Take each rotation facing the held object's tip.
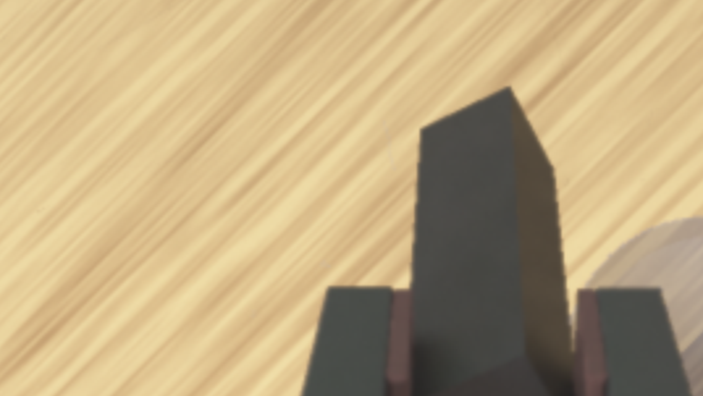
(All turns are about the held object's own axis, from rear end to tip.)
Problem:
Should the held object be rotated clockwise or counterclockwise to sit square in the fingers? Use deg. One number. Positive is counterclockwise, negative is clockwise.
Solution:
27
